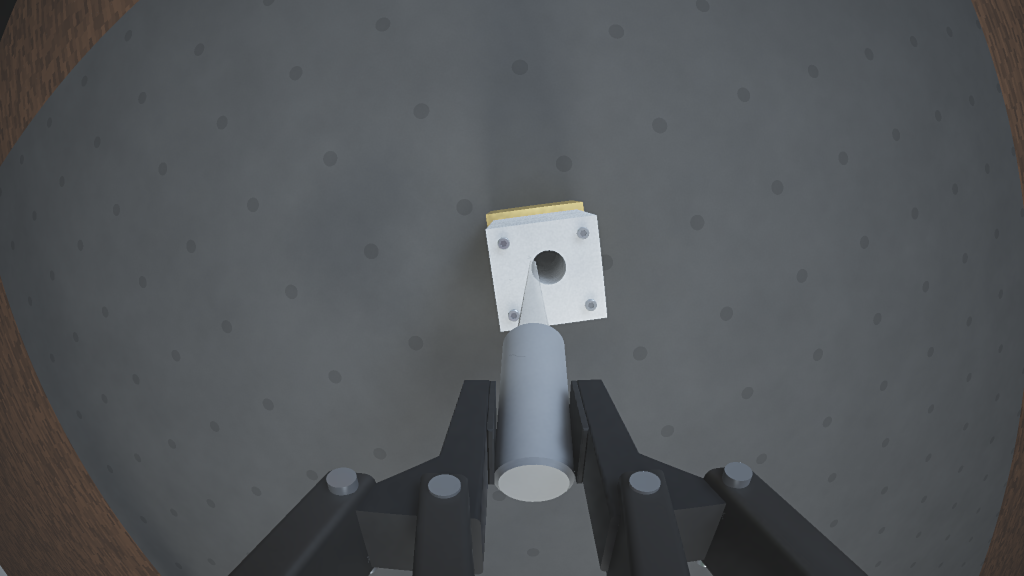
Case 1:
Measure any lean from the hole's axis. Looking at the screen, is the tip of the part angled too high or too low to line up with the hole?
Too high

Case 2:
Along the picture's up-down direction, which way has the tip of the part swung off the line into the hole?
Upward

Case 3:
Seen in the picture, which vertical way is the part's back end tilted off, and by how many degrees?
Down, 22°

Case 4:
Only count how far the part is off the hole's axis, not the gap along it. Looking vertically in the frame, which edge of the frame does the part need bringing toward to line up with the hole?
The bottom edge

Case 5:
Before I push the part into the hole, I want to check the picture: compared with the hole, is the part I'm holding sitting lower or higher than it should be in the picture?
higher

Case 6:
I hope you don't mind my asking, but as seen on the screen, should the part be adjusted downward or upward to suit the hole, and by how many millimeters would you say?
Downward, 3.1 mm

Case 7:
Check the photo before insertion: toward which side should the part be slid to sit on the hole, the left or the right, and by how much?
The right, 5.9 mm

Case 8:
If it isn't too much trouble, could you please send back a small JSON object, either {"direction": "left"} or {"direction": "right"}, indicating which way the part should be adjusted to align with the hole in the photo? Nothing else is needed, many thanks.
{"direction": "right"}

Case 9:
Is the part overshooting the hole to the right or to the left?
left
